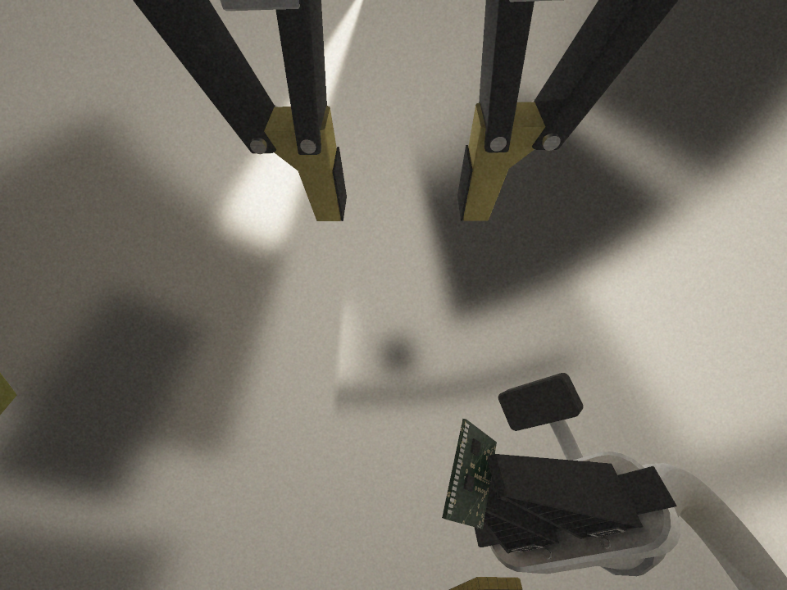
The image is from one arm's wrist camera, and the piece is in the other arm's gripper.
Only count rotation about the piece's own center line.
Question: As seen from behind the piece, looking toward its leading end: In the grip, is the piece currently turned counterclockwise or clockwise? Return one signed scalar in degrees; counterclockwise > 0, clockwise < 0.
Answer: 28
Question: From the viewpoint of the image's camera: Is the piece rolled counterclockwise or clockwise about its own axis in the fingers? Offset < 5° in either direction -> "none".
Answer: Clockwise
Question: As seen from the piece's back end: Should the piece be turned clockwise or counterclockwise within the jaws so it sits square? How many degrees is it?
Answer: Clockwise, 28°
